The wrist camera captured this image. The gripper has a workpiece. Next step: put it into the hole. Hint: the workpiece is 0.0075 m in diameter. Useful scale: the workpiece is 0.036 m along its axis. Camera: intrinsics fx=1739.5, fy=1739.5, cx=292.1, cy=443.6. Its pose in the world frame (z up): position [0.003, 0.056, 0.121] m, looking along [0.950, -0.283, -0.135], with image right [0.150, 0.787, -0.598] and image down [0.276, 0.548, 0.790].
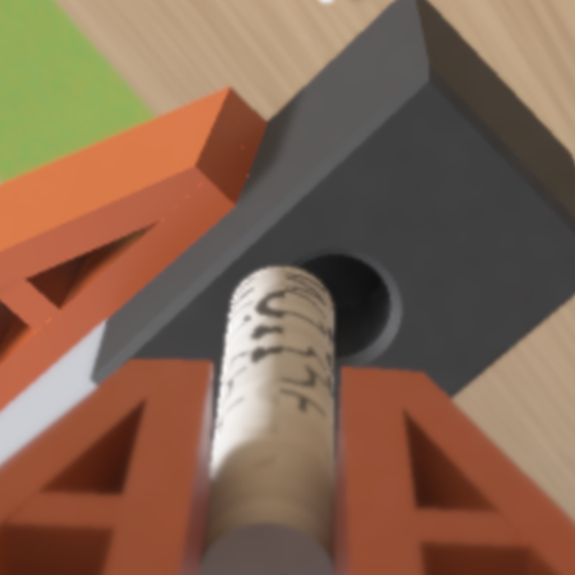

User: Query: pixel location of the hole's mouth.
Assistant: [335, 310]

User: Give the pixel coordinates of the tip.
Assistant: [281, 314]

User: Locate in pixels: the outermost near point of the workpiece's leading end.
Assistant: [282, 266]

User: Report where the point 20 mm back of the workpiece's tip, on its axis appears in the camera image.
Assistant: [274, 443]

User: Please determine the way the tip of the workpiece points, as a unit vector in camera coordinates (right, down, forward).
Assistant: [0.02, -0.47, 0.88]

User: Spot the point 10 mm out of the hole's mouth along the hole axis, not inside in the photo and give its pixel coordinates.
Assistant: [336, 364]

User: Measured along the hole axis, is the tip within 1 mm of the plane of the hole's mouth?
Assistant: No

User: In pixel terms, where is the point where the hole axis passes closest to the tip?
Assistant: [335, 347]

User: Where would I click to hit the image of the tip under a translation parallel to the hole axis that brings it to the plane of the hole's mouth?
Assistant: [283, 279]

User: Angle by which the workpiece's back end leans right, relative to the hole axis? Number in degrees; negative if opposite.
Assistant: 0

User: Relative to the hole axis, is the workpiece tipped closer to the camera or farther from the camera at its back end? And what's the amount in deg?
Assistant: 1° farther

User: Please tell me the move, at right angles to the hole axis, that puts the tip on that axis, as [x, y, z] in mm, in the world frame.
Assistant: [2.3, 4.1, -0.7]

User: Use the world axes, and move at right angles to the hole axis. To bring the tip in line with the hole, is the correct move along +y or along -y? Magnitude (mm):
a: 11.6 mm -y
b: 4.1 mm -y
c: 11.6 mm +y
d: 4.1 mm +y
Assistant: d

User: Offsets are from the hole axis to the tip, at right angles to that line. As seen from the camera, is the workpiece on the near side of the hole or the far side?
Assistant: near

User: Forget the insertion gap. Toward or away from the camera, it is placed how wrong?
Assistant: Too much toward the camera

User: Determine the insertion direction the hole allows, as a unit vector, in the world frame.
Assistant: [0.72, -0.49, -0.49]
